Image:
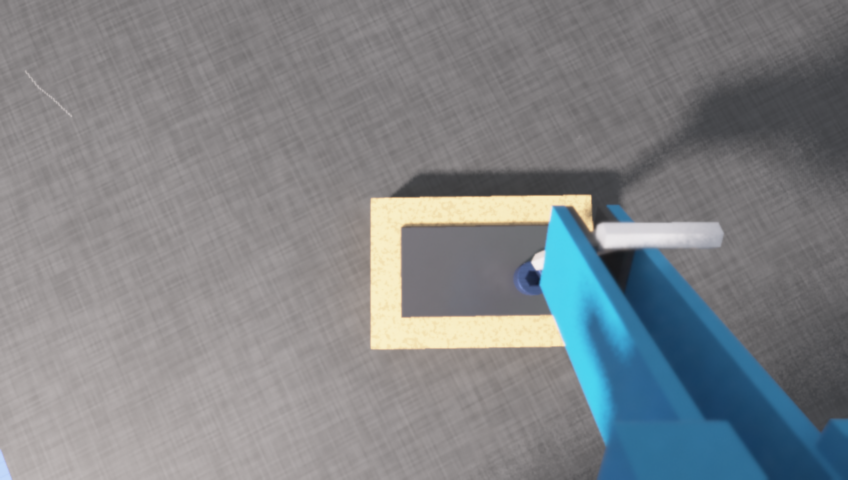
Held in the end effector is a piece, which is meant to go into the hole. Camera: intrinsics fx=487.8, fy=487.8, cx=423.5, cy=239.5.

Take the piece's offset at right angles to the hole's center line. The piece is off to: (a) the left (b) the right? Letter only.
a

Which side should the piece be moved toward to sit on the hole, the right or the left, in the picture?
right

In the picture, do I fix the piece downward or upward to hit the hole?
Fix it downward in the picture.

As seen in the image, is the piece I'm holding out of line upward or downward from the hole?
upward

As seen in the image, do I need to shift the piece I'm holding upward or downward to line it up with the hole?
downward
